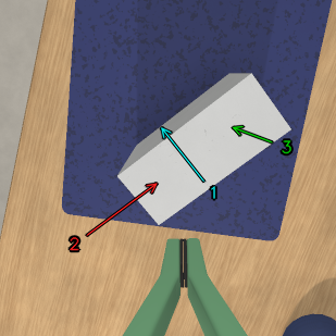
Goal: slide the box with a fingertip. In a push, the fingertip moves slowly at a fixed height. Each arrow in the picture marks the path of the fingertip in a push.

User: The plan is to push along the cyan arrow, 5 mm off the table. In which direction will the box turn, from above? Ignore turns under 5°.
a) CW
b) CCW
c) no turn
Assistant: a

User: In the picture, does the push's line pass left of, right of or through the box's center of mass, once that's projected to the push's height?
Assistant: Left of it

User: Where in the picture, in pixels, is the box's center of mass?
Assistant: (198, 138)

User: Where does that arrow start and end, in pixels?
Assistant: From (203, 181) to (162, 128)
